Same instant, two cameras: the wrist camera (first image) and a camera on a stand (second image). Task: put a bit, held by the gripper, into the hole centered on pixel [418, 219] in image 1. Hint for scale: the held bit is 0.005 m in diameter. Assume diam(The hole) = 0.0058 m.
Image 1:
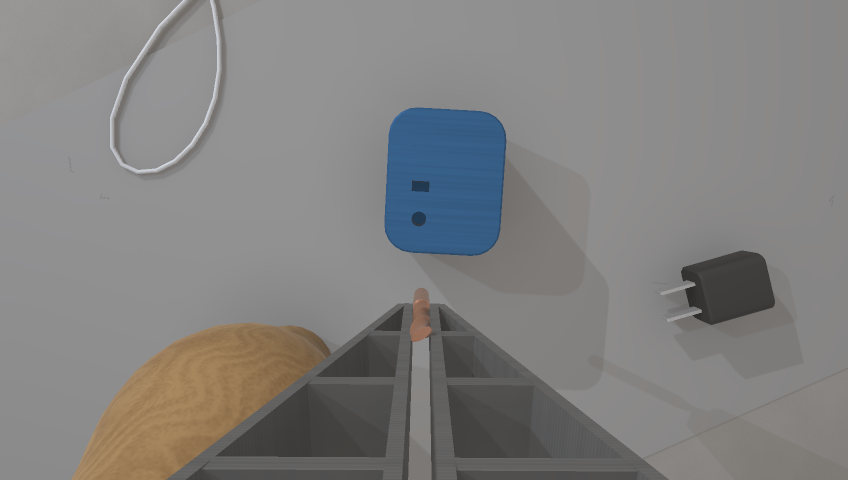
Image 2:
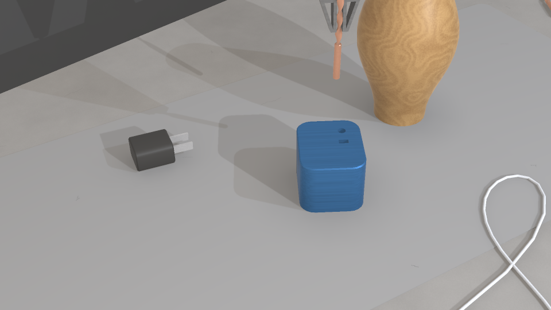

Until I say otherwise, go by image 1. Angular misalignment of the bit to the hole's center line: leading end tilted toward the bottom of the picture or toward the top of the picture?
Down
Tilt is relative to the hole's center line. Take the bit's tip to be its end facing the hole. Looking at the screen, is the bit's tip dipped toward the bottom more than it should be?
Yes
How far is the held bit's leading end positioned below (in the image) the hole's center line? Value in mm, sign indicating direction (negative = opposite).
24.4
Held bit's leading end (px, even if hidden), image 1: x=421, y=294
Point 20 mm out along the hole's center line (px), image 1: x=418, y=221
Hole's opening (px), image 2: x=341, y=130
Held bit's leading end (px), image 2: x=336, y=78
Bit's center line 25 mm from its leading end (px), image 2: x=337, y=48
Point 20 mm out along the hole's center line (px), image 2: x=342, y=107
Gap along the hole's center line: 29.2 mm
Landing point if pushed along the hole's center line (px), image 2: x=334, y=111
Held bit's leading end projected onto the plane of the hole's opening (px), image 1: x=421, y=280
